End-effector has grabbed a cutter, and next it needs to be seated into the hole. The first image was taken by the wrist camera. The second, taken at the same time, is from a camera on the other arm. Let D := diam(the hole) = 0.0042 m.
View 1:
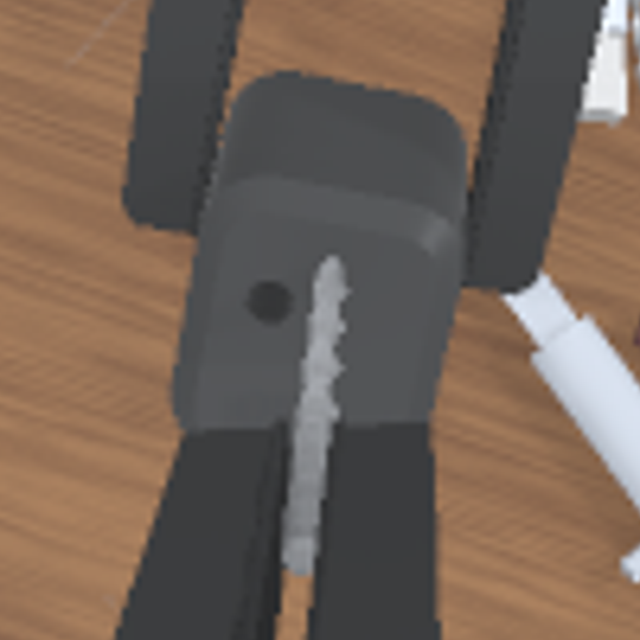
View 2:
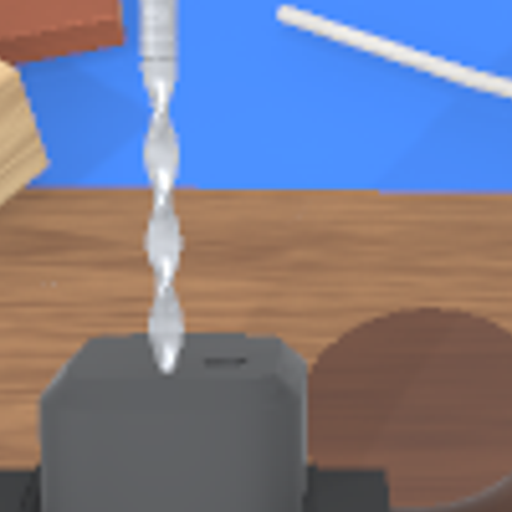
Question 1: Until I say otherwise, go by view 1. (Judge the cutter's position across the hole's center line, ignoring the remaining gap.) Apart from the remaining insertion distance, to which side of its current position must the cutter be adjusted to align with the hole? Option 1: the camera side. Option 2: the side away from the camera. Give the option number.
2
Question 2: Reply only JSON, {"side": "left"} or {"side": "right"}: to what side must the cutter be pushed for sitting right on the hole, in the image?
{"side": "left"}
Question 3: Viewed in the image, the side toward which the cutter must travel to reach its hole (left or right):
Left
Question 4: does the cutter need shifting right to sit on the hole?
no
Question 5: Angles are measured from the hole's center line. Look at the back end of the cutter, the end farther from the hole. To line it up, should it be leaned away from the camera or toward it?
Away
